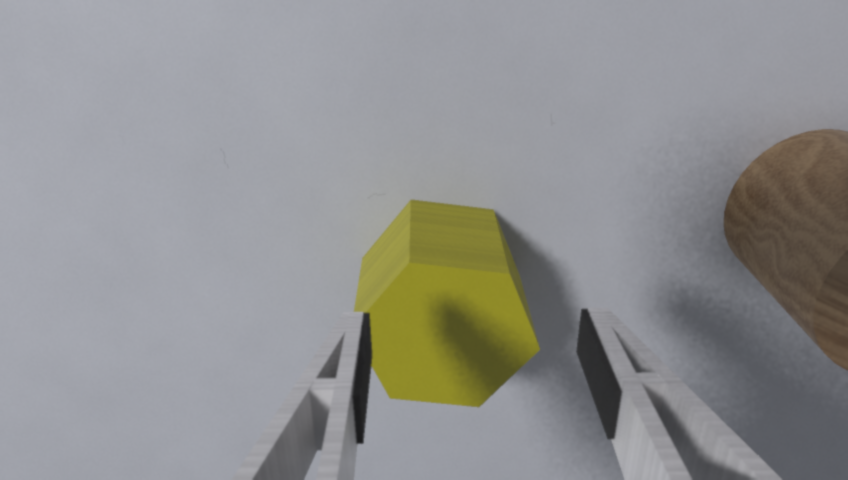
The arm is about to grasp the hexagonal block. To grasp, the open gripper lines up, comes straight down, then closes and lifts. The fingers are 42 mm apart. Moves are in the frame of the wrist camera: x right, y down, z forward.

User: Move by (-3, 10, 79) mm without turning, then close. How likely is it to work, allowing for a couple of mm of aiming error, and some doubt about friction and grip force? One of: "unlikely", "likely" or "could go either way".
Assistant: could go either way

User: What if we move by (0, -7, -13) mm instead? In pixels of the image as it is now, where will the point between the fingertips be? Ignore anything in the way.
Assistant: (480, 305)

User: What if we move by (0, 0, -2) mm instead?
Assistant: (475, 333)
